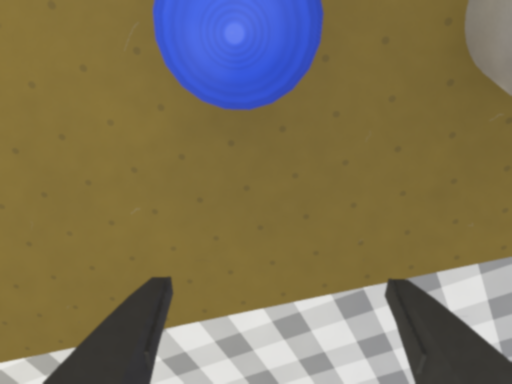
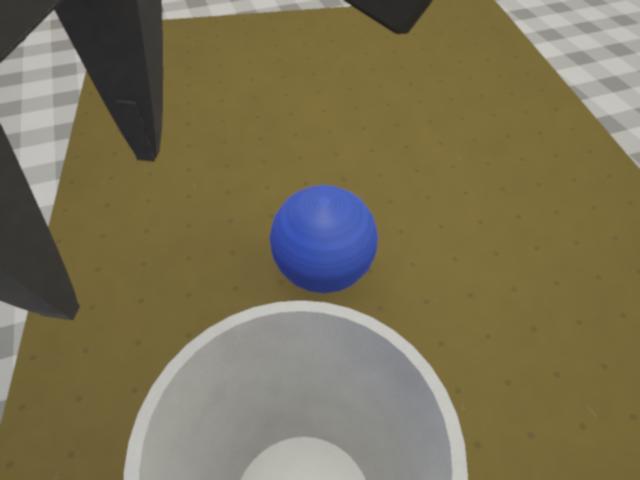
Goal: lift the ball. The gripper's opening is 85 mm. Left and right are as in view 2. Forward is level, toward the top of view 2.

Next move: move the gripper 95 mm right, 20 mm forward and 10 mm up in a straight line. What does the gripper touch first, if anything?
Nothing
